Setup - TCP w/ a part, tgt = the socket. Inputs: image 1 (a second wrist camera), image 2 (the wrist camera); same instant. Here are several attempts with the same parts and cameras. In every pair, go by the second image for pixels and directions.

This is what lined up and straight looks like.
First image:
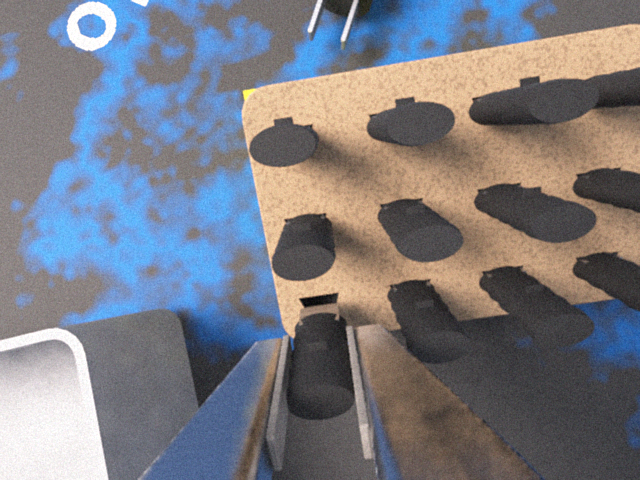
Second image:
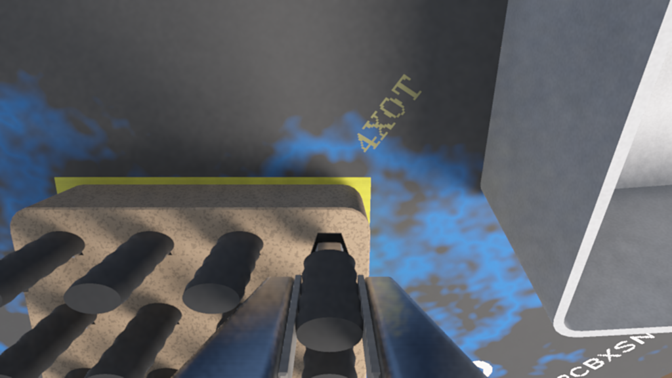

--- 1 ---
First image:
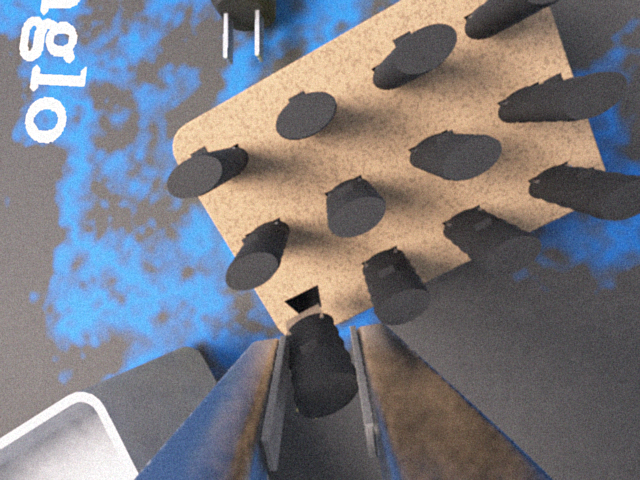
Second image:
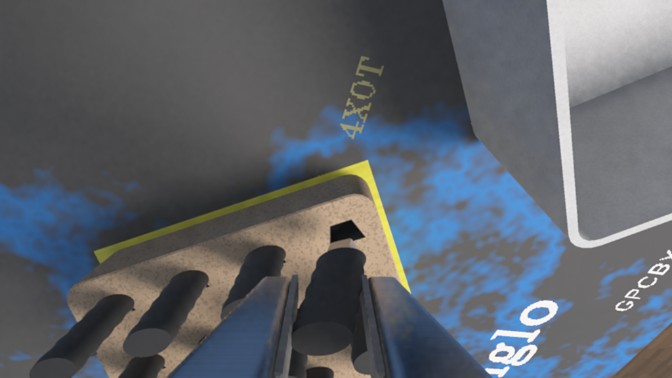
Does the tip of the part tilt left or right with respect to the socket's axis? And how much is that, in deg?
9.0° right
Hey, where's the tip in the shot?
(344, 246)
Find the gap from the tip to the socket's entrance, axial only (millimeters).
11

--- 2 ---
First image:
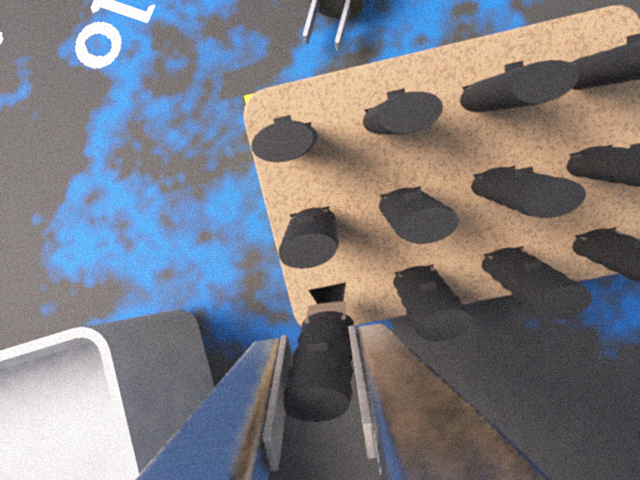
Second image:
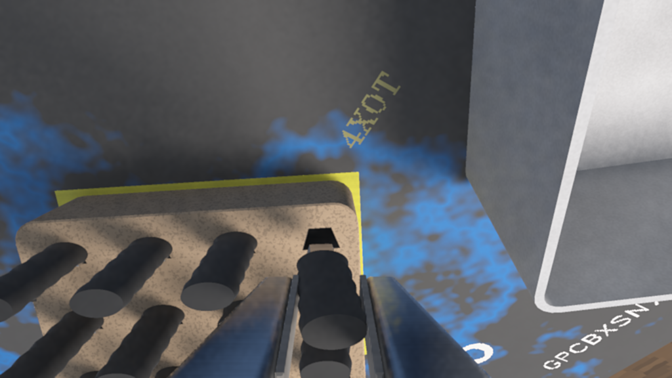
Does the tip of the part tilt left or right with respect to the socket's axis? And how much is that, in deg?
4.7° left
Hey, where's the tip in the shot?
(320, 250)
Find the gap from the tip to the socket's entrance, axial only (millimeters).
9

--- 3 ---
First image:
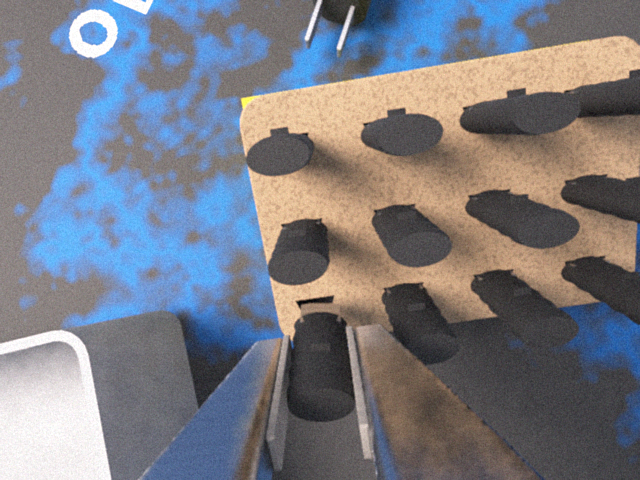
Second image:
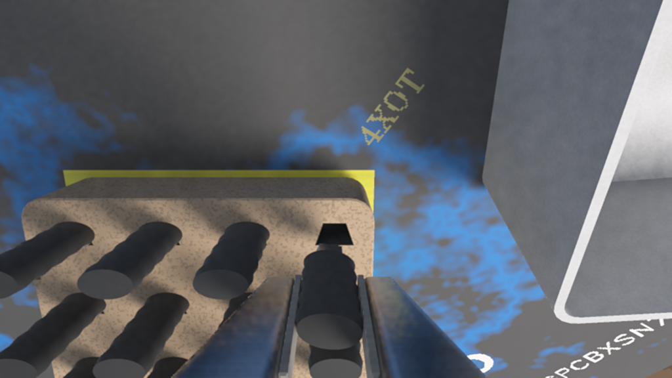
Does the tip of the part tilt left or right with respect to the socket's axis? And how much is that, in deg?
0.1° left
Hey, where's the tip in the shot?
(329, 250)
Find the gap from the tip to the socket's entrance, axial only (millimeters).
7
